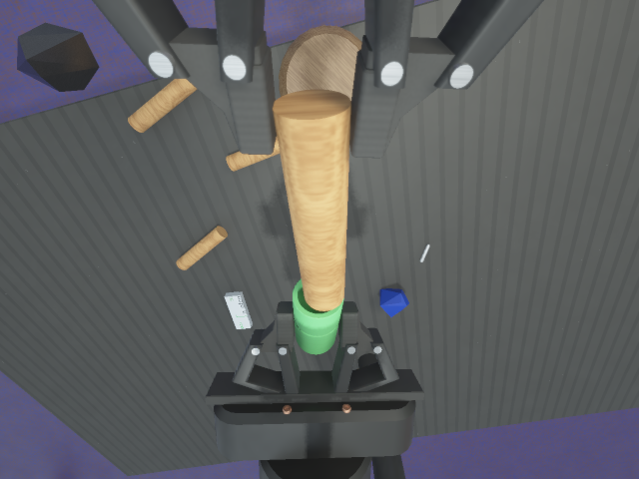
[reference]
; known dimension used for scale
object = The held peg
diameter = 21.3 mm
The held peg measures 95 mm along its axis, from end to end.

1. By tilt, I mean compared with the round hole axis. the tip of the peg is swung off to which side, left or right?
right
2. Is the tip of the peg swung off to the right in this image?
Yes.
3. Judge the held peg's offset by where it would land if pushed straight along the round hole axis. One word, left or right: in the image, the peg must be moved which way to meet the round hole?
left
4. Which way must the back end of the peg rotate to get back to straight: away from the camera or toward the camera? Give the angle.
Toward the camera, 2°
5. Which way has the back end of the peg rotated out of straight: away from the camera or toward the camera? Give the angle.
Away from the camera, 2°
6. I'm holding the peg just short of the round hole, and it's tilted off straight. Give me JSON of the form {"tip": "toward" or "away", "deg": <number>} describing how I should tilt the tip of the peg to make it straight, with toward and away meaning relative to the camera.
{"tip": "away", "deg": 2}
